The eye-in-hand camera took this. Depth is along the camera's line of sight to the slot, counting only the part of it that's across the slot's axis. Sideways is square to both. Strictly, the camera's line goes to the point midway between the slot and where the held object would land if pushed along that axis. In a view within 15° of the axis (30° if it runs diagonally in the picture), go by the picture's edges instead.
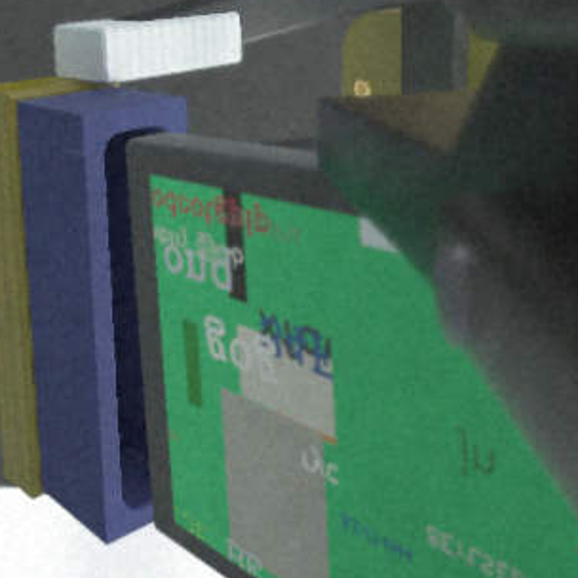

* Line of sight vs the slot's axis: 42°
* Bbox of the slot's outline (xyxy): [106, 129, 182, 507]

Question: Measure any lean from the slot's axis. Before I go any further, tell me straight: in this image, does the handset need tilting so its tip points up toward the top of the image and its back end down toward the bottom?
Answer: Yes

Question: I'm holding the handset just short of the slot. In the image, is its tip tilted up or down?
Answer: Down

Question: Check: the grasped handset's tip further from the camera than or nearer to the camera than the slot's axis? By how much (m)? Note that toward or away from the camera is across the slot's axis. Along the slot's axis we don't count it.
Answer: Nearer, 0.0065 m
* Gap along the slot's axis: 0.0111 m
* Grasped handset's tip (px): x=163, y=333
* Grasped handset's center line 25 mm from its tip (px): x=299, y=392

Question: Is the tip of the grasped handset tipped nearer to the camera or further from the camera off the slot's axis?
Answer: Further

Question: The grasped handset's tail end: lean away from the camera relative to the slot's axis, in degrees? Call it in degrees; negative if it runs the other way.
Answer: -2
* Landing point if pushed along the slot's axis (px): x=114, y=310
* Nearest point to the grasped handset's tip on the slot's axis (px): x=195, y=344
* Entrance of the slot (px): x=146, y=321
